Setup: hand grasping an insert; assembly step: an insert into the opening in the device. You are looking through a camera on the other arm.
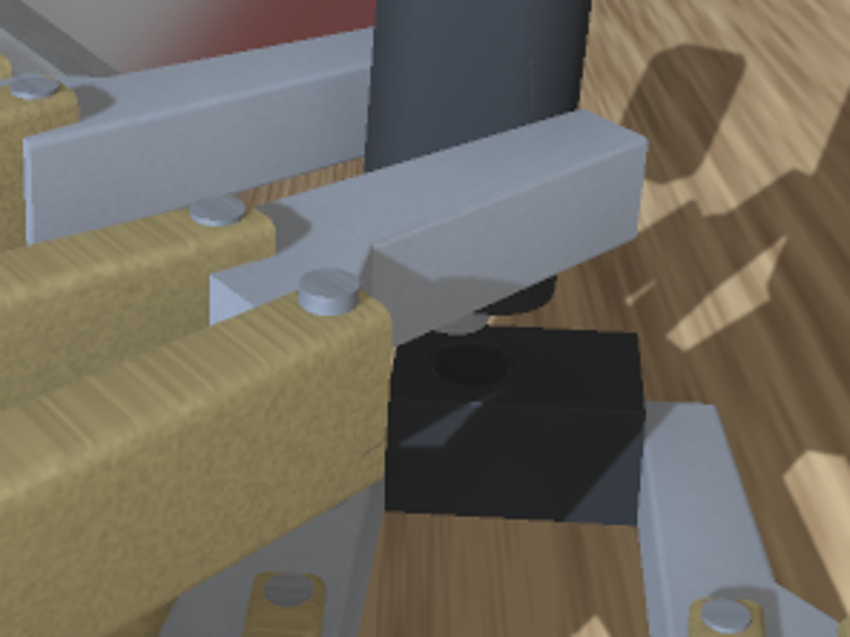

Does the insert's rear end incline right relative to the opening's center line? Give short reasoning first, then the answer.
Tip at [452, 314]
30 mm back along its center line: [476, 72]
If it were straight, that would be at [459, 71]
The difference has a component of 17.6 px right
At about 9.23 px/mm, that's 17.6 / 9.23 = 1.9 mm
Its rear end leans asin(1.9 / 30) = 4° that way, so its tip points left
Final answer: yes

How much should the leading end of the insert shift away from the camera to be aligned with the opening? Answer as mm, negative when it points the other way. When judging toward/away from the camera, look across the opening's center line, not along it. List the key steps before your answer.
Tip at [452, 314], opening at [471, 361]
Gap along the axis ≈ 11.1 mm
Pushed straight in, it lands at [449, 397]
Its miss has a component of 36.4 px closer to the camera
Scale that way ≈ 4.61 px/mm
Offset = 36.4 / 4.61 = 7.9 mm
Final answer: 7.9

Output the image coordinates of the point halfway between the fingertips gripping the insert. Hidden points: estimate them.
[503, 123]

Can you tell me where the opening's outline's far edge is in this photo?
[471, 341]

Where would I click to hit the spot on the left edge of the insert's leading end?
[415, 311]

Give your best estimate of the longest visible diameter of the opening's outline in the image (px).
78 px

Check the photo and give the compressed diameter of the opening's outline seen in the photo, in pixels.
42 px

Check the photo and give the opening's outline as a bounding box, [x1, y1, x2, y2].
[432, 341, 509, 383]

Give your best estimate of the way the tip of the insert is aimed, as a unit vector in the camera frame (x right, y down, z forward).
[-0.10, 0.94, 0.34]

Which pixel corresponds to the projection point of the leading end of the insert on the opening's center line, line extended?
[473, 281]
